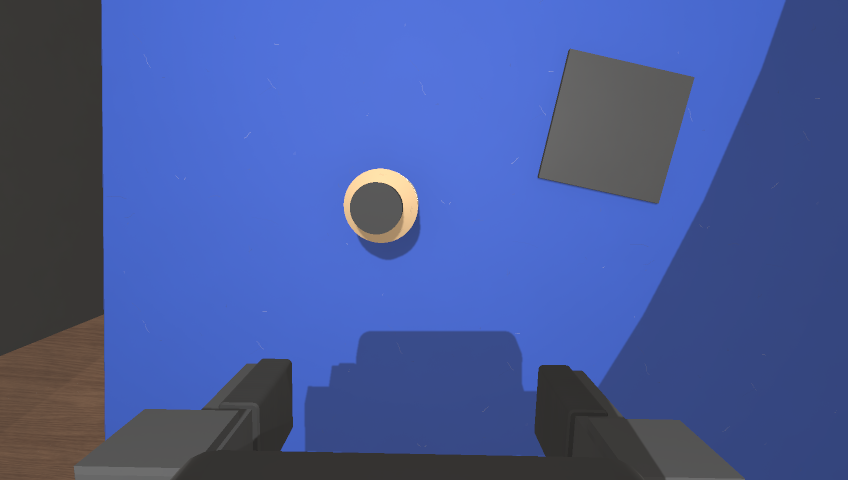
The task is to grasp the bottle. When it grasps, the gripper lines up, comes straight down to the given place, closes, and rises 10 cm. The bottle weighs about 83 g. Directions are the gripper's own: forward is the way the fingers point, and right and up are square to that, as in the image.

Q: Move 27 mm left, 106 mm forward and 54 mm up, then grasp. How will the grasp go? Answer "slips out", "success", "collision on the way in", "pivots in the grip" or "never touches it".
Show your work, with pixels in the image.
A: Open fingertips: (301, 210) and (442, 214)
Their height above the table: 76 mm
Way in: clear.
The fingers overlap it by 14 mm from their tips.
Width at the pads: 28 mm
Once gripped, the pads press on it head-on.
Weight: about 83 g
Center of mass: (384, 204), 3 mm horizontally from the middle of where it's gripped
The pads can hold that.
Answer: success

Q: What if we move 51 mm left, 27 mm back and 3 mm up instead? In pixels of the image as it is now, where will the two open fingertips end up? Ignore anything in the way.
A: (63, 431) and (372, 438)

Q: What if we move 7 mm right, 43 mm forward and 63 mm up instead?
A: (339, 199) and (532, 204)

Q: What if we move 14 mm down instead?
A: (293, 433) and (533, 438)

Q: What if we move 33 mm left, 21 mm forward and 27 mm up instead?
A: (220, 295) and (437, 300)

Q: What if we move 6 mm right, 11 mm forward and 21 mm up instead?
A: (318, 323) and (546, 328)

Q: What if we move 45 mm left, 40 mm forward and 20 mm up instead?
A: (213, 298) and (405, 303)
